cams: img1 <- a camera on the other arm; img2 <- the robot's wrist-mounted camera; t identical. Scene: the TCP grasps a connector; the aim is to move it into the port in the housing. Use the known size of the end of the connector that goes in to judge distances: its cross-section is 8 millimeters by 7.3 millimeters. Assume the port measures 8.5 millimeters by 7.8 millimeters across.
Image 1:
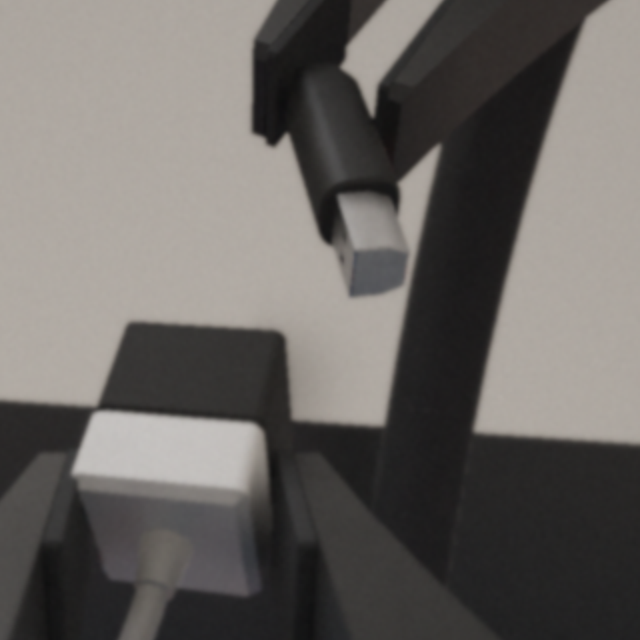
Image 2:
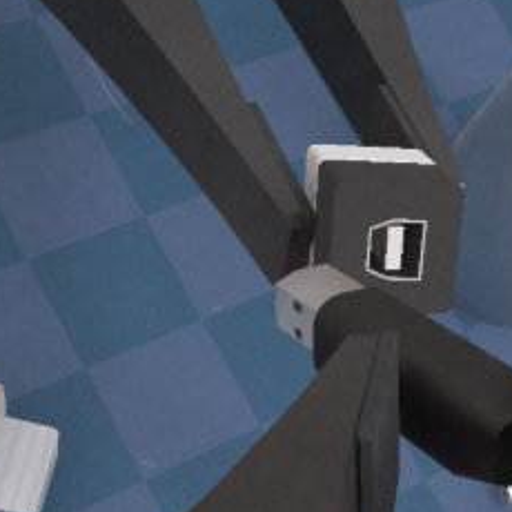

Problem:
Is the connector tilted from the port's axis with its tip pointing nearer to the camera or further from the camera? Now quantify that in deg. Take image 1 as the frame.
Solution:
nearer, 5°

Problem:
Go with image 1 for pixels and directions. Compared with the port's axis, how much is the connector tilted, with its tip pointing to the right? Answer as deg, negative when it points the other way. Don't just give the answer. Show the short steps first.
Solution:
Tip at [380, 272]
30 mm back along its center line: [334, 141]
If it were straight, that would be at [405, 132]
The difference has a component of 67.1 px to the left
At about 6.89 px/mm, that's 67.1 / 6.89 = 9.7 mm
Its rear end leans asin(9.7 / 30) = 19° that way, so its tip points to the right
Final answer: +19

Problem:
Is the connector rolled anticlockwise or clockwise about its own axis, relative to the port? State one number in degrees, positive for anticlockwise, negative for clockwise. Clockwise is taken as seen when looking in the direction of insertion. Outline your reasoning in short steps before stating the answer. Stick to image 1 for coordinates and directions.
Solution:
Across its tip, its midline runs from [352, 275] to [407, 269]
Matched to the port, that would run from [352, 277] to [408, 267]
So it's rolled about 6° anticlockwise
Final answer: +6

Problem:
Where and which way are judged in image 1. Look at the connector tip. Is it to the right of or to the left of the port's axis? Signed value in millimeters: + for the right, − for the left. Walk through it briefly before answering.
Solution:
Tip at [380, 272], port at [212, 385]
Gap along the axis ≈ 21.6 mm
Pushed straight in, it lands at [357, 395]
Its miss has a component of 144.0 px to the right
Scale that way ≈ 8.33 px/mm
Offset = 144.0 / 8.33 = 17.3 mm
Final answer: +17.3

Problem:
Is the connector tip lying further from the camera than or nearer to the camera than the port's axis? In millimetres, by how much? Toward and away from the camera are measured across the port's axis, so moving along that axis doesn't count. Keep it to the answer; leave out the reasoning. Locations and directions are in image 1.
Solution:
nearer, 3.7 mm

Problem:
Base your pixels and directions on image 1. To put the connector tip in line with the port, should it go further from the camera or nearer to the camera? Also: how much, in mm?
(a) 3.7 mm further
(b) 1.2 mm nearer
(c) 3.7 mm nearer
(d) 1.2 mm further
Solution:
a

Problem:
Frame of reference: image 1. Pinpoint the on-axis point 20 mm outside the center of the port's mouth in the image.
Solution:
[243, 274]

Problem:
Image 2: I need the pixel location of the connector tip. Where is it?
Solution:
[301, 298]

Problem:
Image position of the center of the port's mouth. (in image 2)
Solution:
[395, 250]

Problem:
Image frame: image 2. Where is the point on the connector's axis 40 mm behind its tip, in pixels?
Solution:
[495, 429]

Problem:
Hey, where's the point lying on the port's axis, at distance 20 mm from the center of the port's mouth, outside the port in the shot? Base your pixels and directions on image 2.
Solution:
[432, 295]

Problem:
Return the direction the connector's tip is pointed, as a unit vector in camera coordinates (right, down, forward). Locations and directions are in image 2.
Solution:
[-0.59, -0.41, 0.69]

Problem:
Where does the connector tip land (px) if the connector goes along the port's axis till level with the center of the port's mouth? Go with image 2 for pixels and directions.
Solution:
[275, 246]
